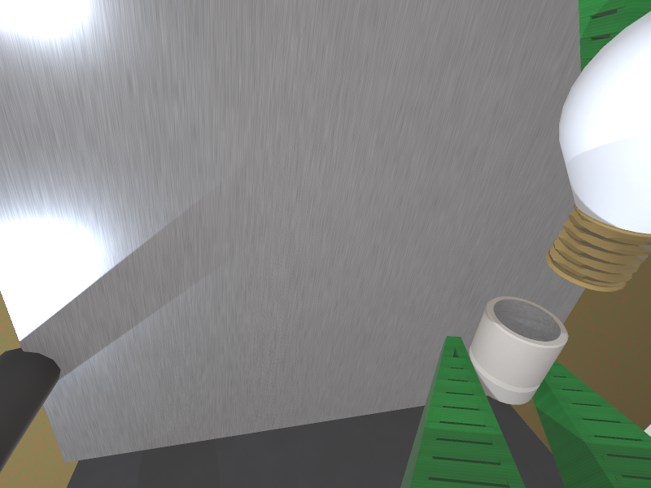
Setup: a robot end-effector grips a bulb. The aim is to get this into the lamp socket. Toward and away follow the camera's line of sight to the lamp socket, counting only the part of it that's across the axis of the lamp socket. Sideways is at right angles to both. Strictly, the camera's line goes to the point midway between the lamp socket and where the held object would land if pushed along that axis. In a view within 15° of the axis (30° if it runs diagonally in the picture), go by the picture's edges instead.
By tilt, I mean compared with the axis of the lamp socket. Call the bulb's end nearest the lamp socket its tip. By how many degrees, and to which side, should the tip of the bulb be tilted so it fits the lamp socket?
3° to the right

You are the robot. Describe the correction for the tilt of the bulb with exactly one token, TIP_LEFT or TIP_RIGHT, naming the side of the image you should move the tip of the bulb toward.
TIP_RIGHT

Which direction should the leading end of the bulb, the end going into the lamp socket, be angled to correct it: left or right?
right

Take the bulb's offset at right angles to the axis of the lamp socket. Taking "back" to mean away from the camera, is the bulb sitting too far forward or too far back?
too far forward

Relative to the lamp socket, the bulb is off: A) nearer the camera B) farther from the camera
A

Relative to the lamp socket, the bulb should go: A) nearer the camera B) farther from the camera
B

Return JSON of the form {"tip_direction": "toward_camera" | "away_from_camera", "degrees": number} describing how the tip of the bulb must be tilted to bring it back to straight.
{"tip_direction": "toward_camera", "degrees": 5}

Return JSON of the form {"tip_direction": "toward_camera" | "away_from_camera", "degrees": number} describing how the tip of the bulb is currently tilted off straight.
{"tip_direction": "away_from_camera", "degrees": 5}

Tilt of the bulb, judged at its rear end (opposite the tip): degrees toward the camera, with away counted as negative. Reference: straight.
5°

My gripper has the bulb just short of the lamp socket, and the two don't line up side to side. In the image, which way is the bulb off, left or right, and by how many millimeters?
Right, 5.0 mm

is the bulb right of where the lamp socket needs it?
yes

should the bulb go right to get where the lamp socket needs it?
no
